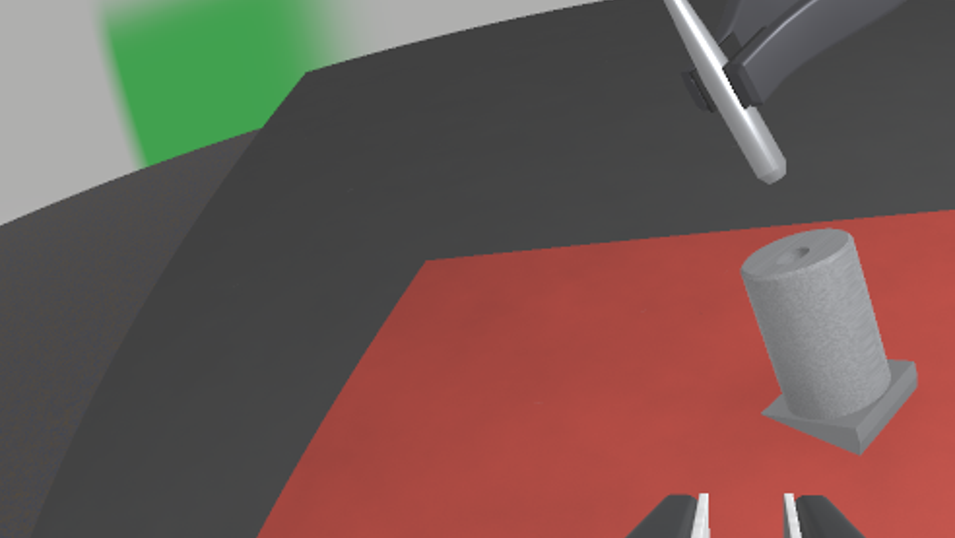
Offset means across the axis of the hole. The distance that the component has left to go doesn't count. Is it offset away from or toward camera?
Away
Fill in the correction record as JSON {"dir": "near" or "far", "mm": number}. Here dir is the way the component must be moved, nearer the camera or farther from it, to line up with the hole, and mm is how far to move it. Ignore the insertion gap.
{"dir": "near", "mm": 3.4}
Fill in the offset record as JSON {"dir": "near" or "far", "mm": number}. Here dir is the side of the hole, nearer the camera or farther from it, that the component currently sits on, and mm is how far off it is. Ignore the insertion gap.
{"dir": "far", "mm": 3.4}
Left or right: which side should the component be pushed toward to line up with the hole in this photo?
left
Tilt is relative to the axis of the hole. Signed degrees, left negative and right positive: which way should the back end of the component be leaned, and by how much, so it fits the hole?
+12°
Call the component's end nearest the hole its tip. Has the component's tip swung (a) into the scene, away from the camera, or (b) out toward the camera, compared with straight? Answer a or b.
b
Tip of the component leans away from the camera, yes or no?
No
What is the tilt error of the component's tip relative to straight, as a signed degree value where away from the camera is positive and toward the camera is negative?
-4°
